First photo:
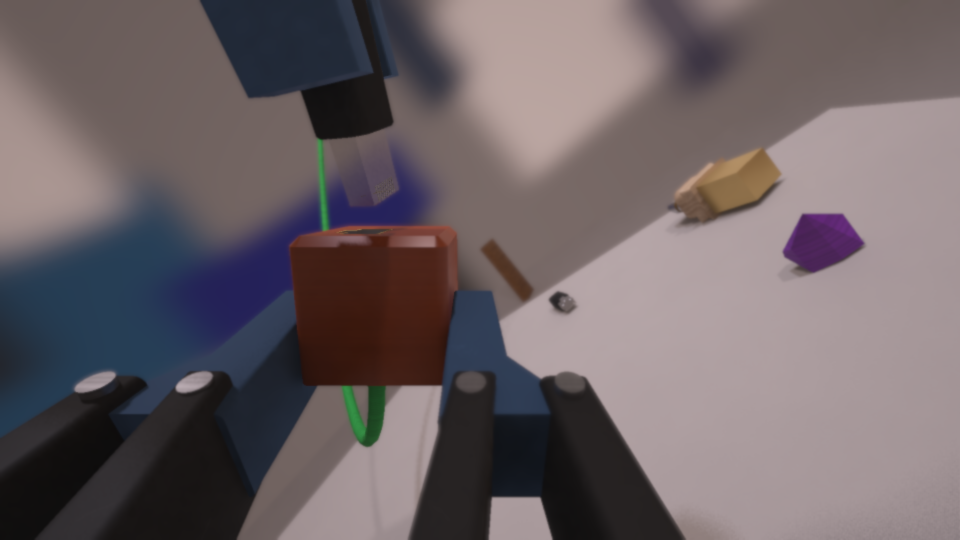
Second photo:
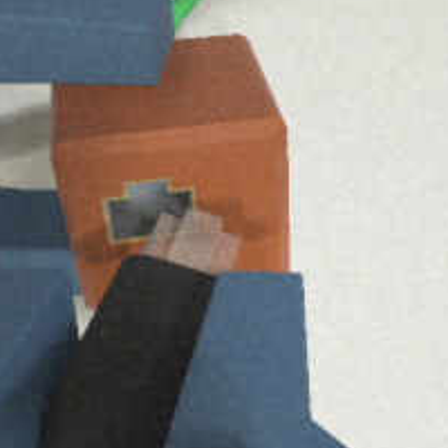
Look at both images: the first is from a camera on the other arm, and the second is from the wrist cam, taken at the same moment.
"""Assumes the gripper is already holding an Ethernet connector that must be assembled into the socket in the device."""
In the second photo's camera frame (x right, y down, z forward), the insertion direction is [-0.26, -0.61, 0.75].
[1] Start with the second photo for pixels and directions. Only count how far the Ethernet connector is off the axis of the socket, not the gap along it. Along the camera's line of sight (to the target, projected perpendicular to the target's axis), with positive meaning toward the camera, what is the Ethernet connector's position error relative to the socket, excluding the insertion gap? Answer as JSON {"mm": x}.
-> {"mm": -0.7}

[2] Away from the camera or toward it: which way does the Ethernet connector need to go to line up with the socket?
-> toward

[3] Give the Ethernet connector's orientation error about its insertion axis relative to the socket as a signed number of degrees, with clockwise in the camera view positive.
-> 18.3°

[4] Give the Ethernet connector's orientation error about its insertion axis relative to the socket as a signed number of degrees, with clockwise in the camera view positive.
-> 18.3°

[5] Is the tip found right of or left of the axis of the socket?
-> right

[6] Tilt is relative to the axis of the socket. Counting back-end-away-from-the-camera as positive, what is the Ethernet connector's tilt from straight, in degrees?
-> -8.7 degrees

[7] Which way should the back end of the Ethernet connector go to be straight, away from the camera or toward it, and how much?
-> Away from the camera, 8.7 degrees.

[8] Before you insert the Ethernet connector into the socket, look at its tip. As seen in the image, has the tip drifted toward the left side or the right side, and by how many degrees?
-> The right side, 18.0 degrees

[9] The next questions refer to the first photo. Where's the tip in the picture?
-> (375, 198)

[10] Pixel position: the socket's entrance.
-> (368, 231)

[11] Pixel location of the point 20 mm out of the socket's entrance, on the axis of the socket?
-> (363, 139)

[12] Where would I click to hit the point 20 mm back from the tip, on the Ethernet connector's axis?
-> (350, 107)

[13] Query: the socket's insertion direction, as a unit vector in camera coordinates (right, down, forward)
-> [0.00, 0.98, 0.19]

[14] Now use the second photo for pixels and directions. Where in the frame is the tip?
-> (197, 243)

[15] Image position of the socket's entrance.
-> (151, 215)

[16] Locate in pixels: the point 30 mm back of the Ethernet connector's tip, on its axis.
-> (141, 382)

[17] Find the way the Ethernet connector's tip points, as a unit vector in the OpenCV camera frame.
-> [0.05, -0.51, 0.86]

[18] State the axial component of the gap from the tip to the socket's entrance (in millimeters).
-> 7.5 mm

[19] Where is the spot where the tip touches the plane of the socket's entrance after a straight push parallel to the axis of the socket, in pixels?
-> (190, 213)

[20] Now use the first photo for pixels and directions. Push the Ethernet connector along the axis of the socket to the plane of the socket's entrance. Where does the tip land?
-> (377, 229)

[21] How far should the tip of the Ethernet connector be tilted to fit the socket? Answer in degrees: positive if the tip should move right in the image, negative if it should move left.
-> -12.4°

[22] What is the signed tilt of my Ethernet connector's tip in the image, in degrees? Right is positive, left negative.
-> 12.4°
